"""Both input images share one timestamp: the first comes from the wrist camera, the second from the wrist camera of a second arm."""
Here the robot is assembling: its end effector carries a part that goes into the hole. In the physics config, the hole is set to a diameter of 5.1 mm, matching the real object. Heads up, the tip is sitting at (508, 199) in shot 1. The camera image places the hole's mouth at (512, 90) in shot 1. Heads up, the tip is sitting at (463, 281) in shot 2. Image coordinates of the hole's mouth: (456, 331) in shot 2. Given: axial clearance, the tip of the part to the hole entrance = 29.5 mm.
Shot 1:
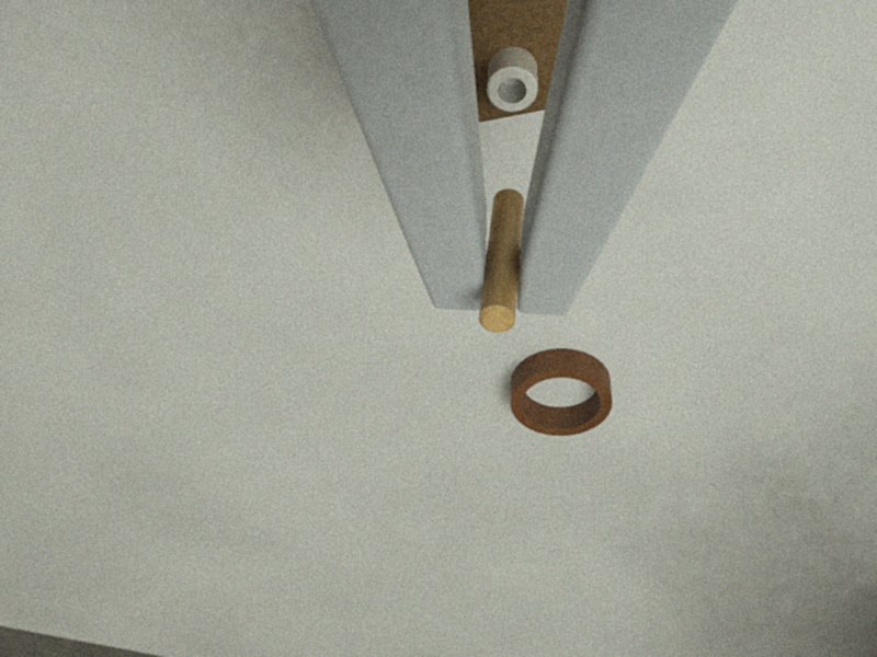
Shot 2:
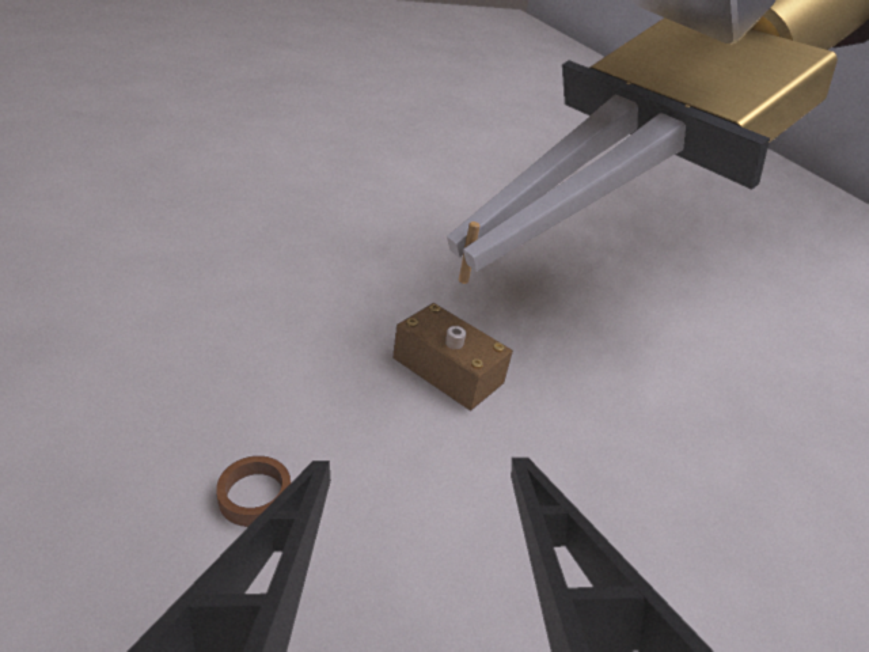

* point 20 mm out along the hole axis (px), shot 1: (511, 155)
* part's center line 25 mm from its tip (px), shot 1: (498, 303)
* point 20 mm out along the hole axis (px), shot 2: (463, 298)
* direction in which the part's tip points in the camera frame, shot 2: [-0.14, 0.82, 0.56]
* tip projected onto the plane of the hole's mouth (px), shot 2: (453, 332)
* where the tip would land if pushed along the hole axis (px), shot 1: (510, 99)
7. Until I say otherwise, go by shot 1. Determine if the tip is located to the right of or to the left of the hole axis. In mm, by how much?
left, 0.2 mm
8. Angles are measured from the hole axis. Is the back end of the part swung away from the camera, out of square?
No
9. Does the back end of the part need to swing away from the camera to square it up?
Yes
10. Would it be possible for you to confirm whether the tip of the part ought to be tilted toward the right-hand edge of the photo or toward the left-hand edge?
It ought to be tilted toward the left-hand edge.
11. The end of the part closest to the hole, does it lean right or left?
It leans right.
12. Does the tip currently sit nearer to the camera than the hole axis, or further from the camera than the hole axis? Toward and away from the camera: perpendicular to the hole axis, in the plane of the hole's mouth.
further
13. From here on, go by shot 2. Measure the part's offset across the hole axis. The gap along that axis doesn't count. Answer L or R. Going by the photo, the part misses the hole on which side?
L
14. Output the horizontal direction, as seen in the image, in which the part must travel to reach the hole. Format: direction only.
right
